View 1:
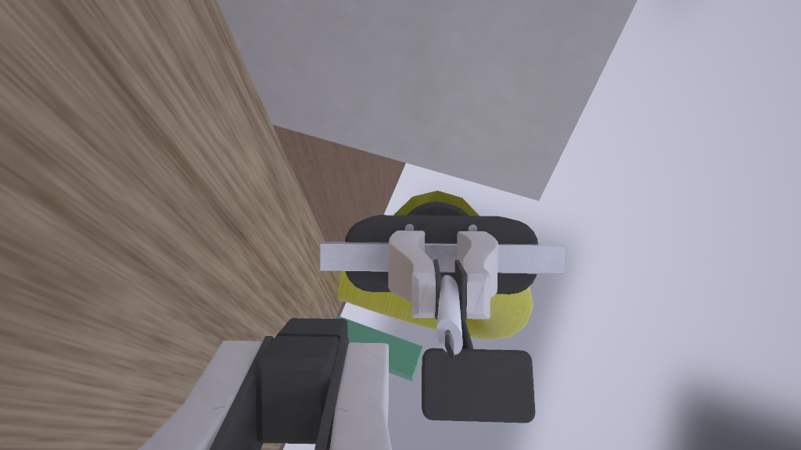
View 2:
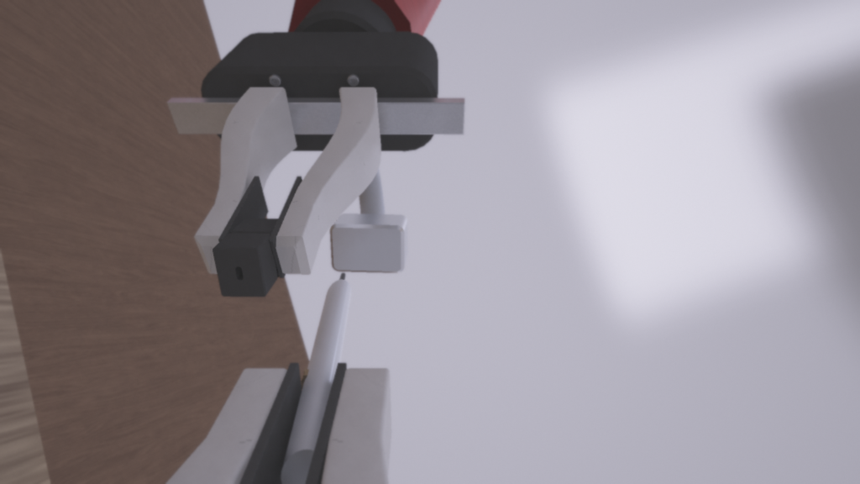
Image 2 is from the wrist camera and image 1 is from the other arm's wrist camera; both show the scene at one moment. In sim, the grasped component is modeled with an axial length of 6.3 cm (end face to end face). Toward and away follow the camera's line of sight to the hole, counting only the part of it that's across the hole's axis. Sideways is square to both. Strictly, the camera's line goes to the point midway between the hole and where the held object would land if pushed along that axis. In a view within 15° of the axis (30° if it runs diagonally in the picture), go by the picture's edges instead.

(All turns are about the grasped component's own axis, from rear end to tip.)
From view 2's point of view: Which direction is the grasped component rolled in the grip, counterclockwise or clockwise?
clockwise
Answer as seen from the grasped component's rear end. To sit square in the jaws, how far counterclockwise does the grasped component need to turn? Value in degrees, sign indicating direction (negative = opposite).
21
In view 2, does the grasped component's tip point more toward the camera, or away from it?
away
